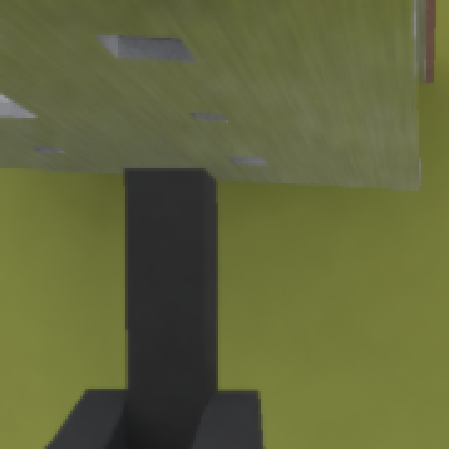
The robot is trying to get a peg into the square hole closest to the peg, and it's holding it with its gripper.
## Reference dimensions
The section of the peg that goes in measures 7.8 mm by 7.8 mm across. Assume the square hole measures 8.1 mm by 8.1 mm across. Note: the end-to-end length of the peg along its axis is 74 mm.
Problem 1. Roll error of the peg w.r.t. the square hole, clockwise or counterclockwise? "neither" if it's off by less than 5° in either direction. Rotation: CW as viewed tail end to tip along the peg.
neither
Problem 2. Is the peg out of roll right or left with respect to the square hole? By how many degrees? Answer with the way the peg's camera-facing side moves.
right, 1°
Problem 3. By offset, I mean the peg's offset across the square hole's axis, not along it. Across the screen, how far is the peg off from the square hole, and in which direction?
3 mm to the right
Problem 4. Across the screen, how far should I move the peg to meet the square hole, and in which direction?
3 mm to the left
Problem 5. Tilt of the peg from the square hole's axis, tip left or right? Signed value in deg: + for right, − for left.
-3
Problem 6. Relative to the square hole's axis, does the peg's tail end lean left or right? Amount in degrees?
right, 3°
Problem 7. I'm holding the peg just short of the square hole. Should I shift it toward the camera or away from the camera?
I should shift it toward the camera.
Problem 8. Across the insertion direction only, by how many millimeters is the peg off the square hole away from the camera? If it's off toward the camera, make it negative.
+3 mm
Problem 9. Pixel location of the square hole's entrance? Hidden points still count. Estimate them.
[147, 48]
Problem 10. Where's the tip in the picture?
[172, 174]
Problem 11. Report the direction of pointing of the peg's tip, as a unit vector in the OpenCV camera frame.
[0.01, -1.00, -0.06]
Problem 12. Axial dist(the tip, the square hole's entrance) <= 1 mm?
no
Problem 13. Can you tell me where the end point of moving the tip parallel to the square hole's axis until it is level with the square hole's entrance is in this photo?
[177, 59]
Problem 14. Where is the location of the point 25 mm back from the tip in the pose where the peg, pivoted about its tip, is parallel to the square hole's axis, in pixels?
[161, 421]
